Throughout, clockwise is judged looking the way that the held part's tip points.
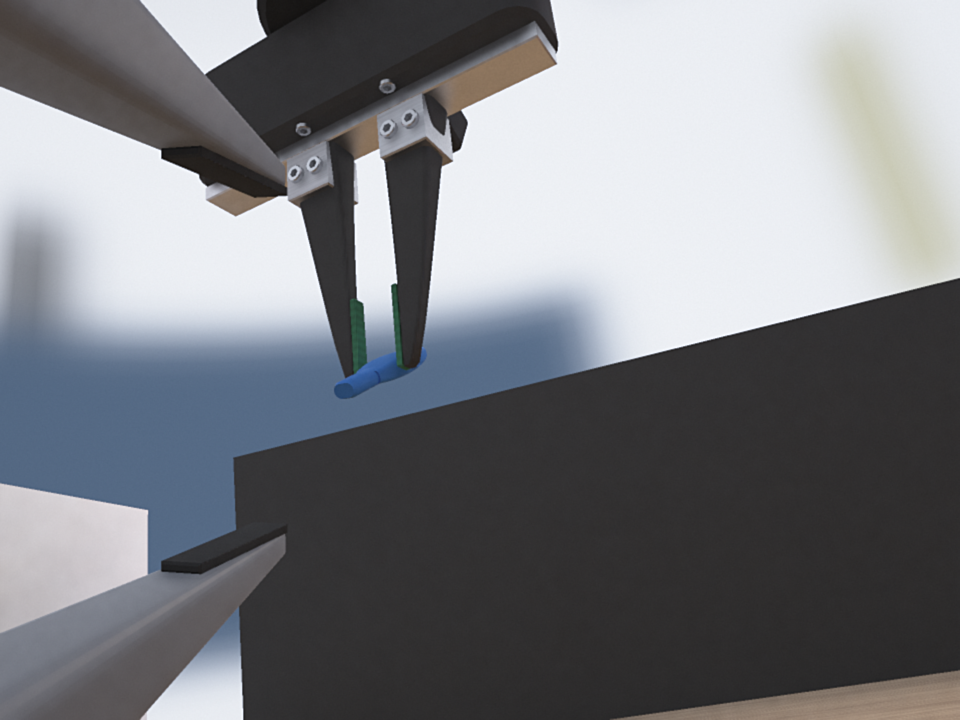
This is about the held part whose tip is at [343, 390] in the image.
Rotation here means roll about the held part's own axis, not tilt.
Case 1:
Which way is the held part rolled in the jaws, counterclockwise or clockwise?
Counterclockwise
